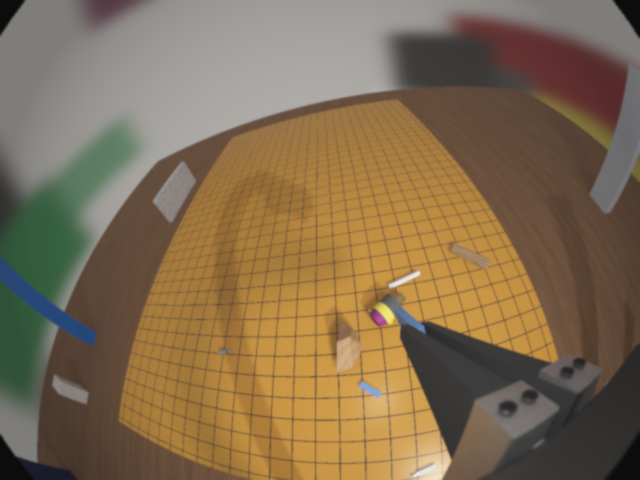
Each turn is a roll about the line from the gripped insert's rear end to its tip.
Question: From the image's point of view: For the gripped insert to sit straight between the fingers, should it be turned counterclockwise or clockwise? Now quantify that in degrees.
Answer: Clockwise, 18°

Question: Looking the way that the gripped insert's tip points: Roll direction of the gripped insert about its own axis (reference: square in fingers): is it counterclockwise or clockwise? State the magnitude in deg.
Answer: Counterclockwise, 18°

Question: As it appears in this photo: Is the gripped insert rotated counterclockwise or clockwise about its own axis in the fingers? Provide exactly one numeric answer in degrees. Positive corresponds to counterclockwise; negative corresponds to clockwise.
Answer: 18
